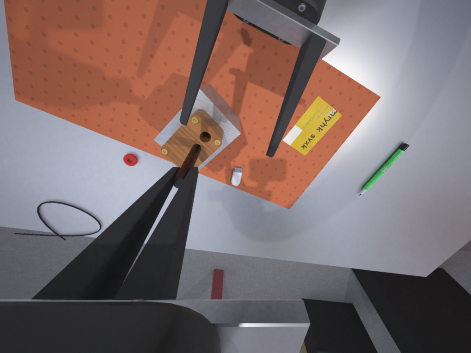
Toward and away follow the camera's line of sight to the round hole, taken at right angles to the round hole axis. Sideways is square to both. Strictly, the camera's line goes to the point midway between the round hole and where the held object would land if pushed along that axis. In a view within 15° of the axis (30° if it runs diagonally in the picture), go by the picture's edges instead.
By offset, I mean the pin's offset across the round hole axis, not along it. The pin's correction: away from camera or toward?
Toward the camera.
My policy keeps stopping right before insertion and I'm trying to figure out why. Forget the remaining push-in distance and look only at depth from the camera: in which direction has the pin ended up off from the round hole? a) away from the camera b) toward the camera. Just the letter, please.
a
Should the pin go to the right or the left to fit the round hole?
It should go to the right.
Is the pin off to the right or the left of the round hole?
It's off to the left.
